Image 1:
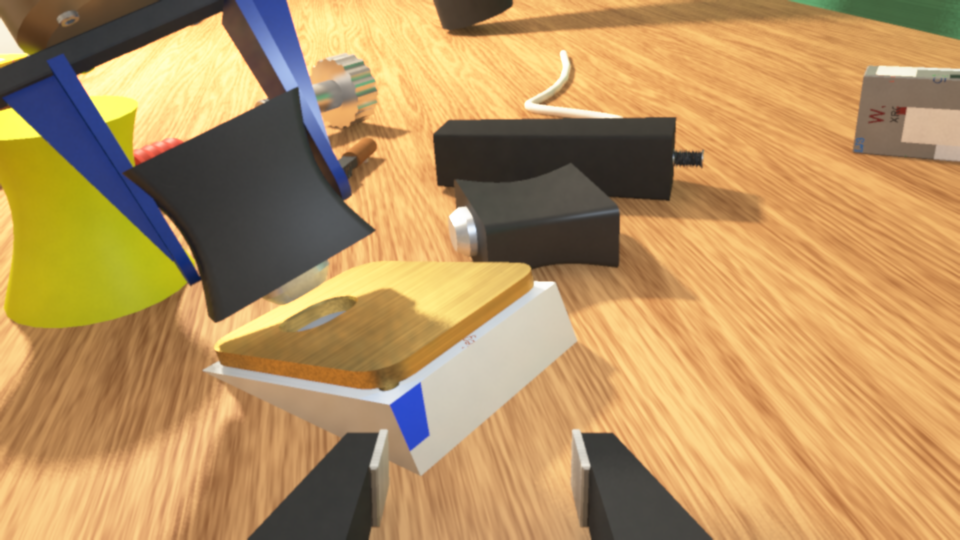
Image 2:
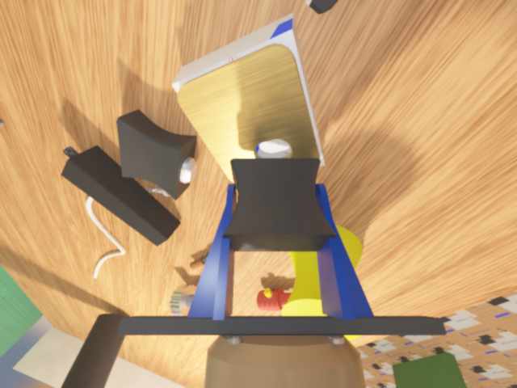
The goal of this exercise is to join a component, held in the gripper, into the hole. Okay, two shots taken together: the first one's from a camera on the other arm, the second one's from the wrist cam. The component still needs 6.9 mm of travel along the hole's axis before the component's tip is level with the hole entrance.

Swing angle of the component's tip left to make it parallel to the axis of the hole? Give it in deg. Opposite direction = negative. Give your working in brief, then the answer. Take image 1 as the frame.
Tip at (303, 291)
50 mm back along its center line: (210, 132)
If it were straight, that would be at (246, 119)
The difference has a component of 38.1 px left
At about 3.86 px/mm, that's 38.1 / 3.86 = 9.9 mm
Its tail end leans asin(9.9 / 50) = 11° that way, so its tip points right
So: 11
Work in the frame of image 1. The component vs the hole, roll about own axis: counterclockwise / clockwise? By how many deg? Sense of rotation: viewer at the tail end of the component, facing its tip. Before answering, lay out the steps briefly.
Across its tip, its midline runs from (280, 305) to (325, 278)
Matched to the hole, that would run from (284, 305) to (321, 279)
So it's rolled about 24° clockwise
So: Clockwise, 24 degrees
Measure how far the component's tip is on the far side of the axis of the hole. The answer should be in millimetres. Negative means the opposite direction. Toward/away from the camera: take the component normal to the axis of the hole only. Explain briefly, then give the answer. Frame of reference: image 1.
Image 1: tip at (303, 291), hole at (318, 313)
Image 2: tip at (273, 163), hole at (272, 153)
Let g be the gap along the axis, d the offset away from image 1's camera, and s the offset to the right in image 1
s ≈ -2.3 mm
In image 1 it looks 7.1 mm out along the axis: 0.95 g + 0.3 d = 7.1
In image 2 it looks 5.9 mm out along the axis: 0.62 g + 0.79 d - 0.07 s = 5.9
Solving: g = 6.9 mm, d = 1.9 mm
So: 1.9
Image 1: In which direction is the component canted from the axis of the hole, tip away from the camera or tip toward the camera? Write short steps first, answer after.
If it were straight, the component would be seen about 74° from end-on
It's seen about 80° from end-on
Its tail end leans 80 - 74 = 6° away from the camera, so its tip points toward the camera
So: Toward
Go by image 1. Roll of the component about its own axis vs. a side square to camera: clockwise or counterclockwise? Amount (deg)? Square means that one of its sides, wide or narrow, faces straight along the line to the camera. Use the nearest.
Counterclockwise, 8 degrees
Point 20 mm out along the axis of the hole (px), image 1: (297, 247)
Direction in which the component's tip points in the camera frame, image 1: [0.44, 0.86, 0.25]
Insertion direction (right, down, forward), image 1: [0.24, 0.92, 0.30]
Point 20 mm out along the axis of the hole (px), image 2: (267, 175)
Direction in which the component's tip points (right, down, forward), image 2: [0.00, -0.83, 0.56]
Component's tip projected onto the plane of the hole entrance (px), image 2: (275, 156)
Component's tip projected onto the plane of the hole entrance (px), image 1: (310, 313)
